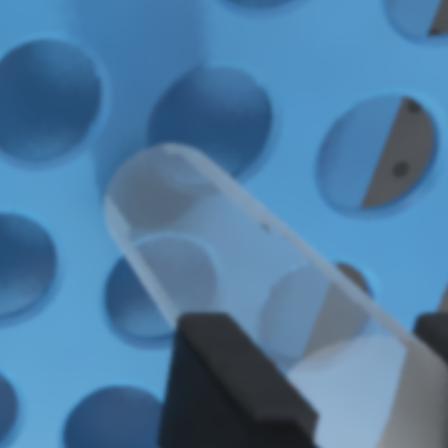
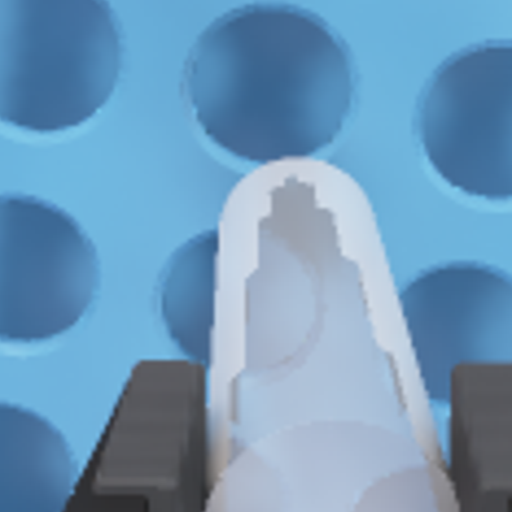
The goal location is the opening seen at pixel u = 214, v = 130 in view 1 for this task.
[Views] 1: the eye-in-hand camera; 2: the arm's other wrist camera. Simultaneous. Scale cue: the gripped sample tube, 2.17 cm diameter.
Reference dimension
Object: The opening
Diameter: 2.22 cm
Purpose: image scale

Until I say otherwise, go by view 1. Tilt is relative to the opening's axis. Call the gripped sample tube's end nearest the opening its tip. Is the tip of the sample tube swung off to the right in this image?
Yes.

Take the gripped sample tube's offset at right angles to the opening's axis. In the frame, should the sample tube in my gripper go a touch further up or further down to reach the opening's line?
up

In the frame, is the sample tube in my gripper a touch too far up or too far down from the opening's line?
down

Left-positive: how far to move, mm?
-8.5 mm

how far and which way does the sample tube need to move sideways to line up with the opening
8.5 mm right
